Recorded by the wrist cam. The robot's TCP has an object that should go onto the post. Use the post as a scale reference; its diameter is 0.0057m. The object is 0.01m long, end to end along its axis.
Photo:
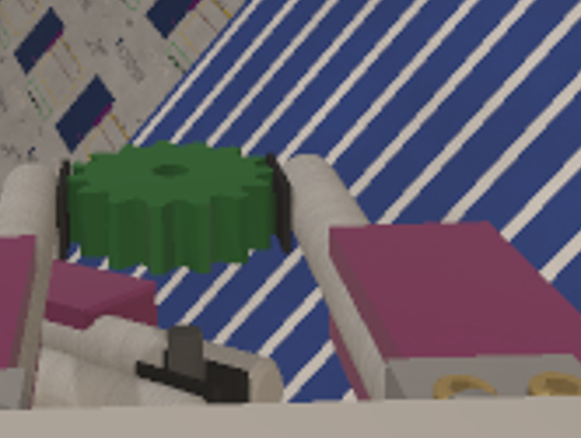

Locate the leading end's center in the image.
(172, 232)

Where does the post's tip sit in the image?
(184, 330)

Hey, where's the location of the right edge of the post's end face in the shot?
(201, 329)

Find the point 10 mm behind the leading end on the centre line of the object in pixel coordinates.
(170, 172)

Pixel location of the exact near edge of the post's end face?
(184, 337)

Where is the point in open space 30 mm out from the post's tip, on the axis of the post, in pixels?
(170, 143)

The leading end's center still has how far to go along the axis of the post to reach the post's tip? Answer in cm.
1.52 cm

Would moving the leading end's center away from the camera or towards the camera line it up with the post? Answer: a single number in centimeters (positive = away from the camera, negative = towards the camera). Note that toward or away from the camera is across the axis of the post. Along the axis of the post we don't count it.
-0.28

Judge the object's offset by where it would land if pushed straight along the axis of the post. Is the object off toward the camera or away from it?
away

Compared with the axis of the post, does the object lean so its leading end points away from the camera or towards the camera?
Away

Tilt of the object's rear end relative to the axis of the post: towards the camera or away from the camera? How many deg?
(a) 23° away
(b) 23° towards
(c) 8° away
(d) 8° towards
d

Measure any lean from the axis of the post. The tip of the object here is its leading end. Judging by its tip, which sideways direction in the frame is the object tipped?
Left
